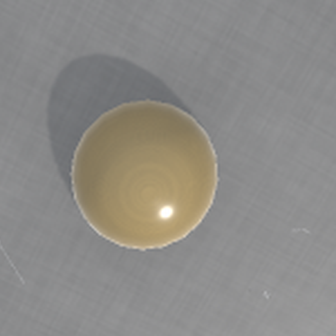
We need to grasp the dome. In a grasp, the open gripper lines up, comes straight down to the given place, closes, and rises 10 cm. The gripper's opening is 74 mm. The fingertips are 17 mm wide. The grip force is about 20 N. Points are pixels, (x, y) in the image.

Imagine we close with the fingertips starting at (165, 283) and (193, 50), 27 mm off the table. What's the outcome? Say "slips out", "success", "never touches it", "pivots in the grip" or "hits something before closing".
never touches it
